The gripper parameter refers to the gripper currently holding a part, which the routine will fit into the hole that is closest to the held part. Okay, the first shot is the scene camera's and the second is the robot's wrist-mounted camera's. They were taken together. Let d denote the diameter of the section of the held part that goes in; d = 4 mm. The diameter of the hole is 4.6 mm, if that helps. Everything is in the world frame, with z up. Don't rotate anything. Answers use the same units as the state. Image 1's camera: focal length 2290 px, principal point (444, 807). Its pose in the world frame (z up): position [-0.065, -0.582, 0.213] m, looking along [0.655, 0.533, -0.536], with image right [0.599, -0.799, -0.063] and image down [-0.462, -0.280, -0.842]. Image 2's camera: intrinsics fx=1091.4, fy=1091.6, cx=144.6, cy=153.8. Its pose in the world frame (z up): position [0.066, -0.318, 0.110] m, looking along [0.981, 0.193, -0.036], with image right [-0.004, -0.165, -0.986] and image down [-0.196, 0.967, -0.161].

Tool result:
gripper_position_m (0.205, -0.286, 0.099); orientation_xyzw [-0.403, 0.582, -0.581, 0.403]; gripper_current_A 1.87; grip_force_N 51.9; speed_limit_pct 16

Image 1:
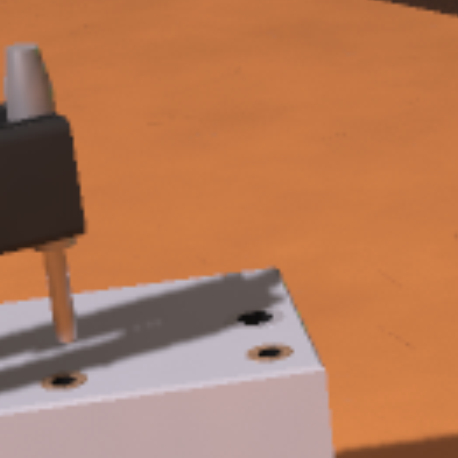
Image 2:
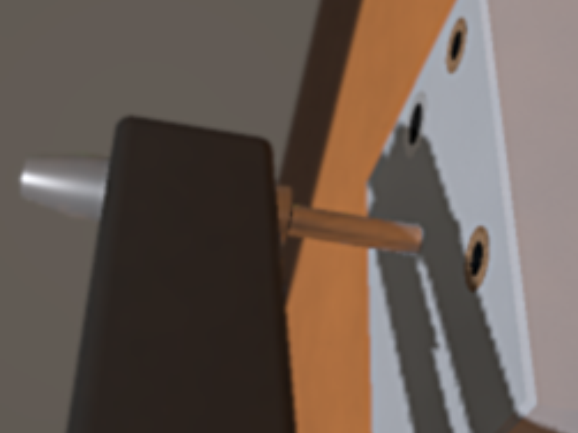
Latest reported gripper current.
1.87 A
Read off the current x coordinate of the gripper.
0.205
